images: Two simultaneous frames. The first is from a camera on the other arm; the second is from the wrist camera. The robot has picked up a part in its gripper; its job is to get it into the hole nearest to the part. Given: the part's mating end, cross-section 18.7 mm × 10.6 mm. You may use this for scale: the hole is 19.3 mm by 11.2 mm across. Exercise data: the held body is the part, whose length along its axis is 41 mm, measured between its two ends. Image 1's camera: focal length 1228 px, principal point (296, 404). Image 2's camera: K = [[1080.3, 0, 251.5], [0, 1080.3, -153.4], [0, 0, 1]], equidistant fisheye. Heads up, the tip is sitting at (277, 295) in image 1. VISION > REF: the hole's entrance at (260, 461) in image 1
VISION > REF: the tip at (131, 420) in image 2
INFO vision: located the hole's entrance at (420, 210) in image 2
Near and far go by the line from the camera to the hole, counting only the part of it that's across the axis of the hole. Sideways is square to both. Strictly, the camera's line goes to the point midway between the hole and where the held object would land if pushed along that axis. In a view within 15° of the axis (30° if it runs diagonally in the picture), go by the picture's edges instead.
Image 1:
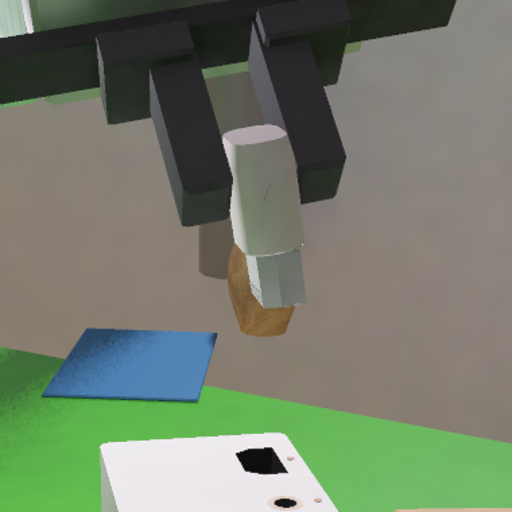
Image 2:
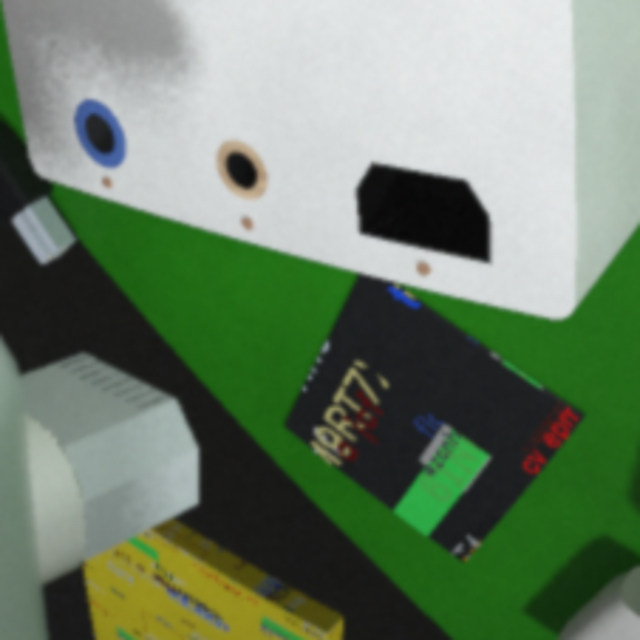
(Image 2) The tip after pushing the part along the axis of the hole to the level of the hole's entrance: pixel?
(391, 221)

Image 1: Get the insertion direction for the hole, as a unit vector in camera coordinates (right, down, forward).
[-0.03, 0.94, 0.33]

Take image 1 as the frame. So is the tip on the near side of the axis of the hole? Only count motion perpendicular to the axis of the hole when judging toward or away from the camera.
yes

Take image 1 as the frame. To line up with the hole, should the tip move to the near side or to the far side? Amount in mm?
far side, 3.8 mm

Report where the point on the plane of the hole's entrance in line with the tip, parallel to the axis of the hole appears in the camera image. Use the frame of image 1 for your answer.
(272, 466)

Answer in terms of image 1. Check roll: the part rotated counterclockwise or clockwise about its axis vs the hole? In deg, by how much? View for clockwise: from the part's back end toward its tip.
0 degrees

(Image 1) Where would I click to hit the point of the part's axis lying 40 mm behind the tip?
(255, 140)

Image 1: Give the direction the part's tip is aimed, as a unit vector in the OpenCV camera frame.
[0.13, 0.90, 0.42]

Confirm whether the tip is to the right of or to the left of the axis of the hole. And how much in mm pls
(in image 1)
right, 3.4 mm

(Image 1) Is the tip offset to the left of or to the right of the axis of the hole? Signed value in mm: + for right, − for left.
3.4

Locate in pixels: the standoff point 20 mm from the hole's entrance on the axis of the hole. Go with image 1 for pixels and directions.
(261, 390)

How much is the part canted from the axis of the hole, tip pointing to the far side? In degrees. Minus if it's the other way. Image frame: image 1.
6

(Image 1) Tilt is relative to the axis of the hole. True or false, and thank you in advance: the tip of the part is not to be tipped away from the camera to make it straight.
True

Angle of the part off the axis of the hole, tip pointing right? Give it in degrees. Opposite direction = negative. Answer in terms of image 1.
9

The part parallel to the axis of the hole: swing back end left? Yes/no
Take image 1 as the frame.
no

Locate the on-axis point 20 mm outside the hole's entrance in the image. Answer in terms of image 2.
(327, 288)

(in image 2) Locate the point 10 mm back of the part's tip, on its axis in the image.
(49, 455)

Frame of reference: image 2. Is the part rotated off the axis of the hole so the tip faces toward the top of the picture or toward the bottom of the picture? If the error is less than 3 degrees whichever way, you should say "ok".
down
